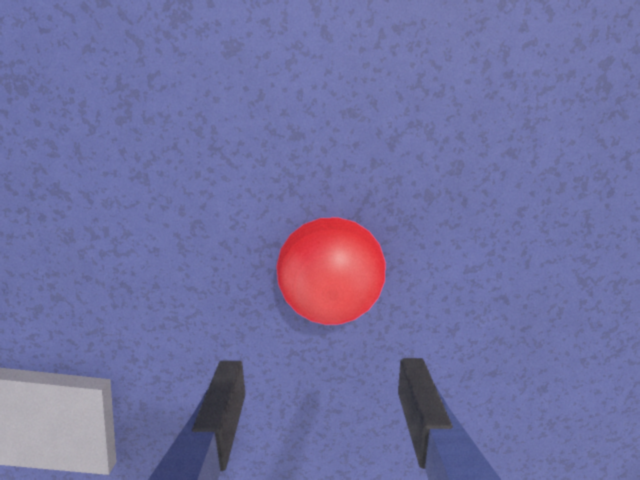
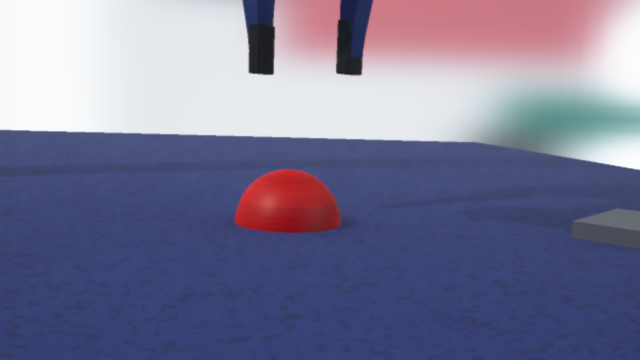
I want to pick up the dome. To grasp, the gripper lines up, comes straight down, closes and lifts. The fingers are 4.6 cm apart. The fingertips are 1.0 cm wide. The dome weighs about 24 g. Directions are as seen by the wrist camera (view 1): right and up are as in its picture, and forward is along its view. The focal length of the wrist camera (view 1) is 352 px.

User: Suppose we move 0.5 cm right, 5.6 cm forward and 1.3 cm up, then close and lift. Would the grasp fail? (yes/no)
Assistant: yes

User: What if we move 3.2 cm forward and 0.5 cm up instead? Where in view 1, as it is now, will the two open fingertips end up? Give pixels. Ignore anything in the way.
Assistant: [262, 333] and [380, 331]

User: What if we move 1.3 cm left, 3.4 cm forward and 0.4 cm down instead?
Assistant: [229, 355] and [346, 354]

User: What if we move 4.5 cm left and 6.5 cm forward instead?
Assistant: [180, 325] and [275, 323]

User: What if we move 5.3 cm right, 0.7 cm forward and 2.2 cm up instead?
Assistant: [417, 300] and [562, 299]

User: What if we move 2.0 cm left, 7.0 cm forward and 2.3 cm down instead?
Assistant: [235, 369] and [327, 368]

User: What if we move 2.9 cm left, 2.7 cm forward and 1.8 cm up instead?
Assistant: [182, 302] and [304, 301]

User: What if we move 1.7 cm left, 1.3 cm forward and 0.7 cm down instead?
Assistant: [200, 384] and [337, 382]
